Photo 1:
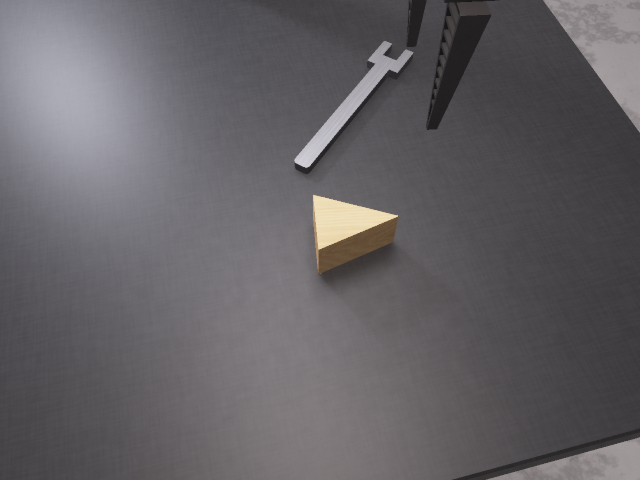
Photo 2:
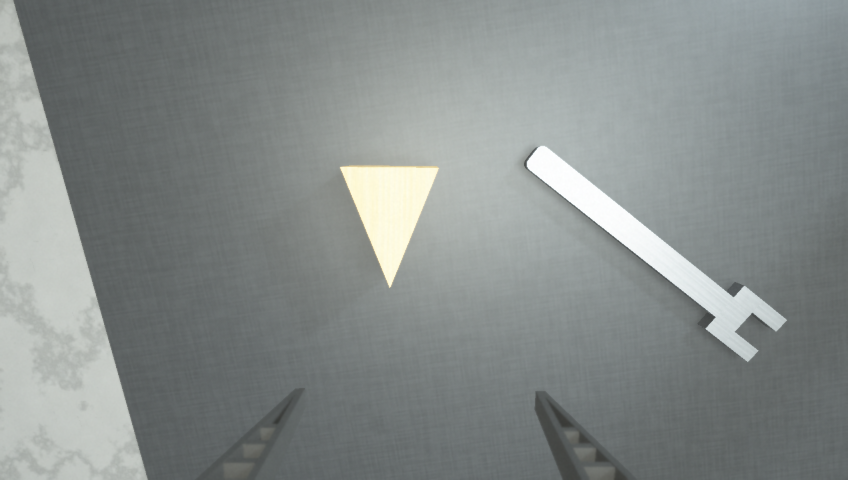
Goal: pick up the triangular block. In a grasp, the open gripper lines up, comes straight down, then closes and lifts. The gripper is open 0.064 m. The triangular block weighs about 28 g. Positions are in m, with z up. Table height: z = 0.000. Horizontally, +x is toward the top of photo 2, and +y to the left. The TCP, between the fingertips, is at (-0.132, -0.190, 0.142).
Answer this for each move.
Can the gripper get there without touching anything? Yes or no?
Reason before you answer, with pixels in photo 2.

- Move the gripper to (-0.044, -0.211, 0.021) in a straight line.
Path of the gripper's tip: (420, 398) to (464, 112)
Height above the table: 0.142 m to 0.021 m
Nothing is in the way.
Answer: Yes
